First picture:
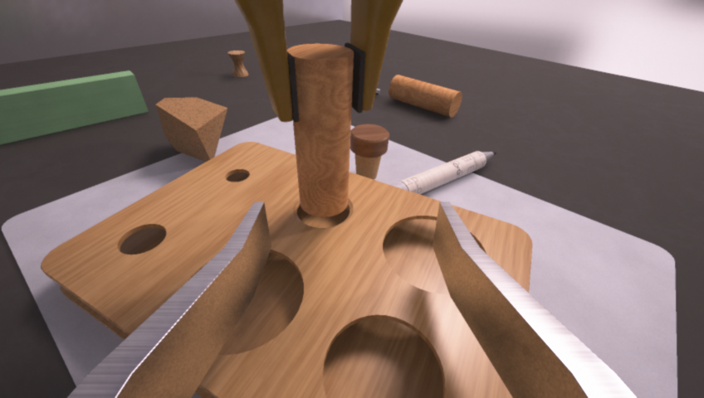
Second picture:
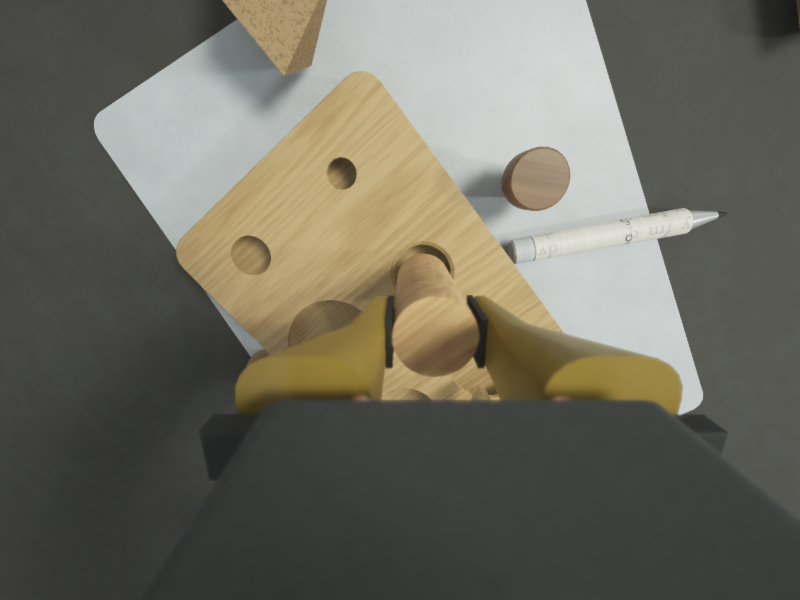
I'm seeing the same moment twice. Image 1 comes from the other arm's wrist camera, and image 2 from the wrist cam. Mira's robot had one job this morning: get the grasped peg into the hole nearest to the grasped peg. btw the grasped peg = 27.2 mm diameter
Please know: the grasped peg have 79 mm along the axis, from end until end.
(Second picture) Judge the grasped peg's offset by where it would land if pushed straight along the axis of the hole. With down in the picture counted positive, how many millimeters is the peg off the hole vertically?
1.7 mm
